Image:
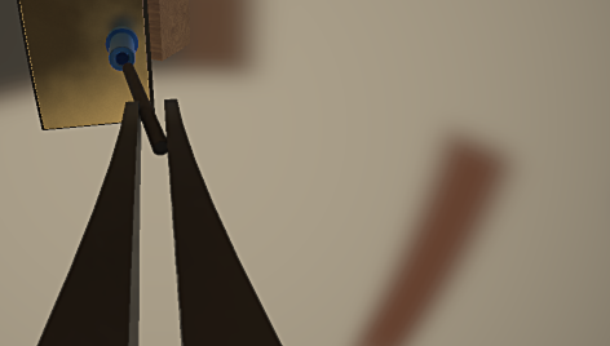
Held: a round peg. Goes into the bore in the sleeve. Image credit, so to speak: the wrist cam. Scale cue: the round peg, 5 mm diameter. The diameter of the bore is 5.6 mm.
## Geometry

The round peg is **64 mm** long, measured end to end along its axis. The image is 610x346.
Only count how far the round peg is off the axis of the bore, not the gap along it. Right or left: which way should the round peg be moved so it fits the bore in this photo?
left
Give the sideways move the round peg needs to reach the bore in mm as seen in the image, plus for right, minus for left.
-2.4 mm
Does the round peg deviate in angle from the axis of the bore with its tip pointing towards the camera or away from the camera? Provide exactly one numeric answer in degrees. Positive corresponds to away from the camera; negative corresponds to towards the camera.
1
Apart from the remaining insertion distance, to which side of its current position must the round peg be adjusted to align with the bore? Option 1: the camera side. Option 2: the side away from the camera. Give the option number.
1
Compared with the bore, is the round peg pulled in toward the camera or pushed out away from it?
Pushed out
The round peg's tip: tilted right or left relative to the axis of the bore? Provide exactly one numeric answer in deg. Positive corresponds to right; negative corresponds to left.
-7
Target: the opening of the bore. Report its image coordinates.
(122, 59)
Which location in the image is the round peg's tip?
(128, 68)
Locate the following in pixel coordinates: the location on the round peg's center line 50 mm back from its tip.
(151, 125)
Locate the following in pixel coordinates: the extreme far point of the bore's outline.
(122, 65)
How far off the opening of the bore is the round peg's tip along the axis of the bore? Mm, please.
2.5 mm
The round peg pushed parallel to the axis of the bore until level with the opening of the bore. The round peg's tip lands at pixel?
(127, 65)
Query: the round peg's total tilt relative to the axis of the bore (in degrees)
7°
